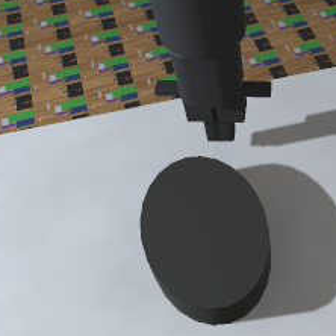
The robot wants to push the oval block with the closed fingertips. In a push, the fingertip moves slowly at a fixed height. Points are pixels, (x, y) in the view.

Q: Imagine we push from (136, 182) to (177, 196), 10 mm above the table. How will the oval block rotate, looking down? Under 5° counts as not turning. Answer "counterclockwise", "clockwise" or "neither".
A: clockwise
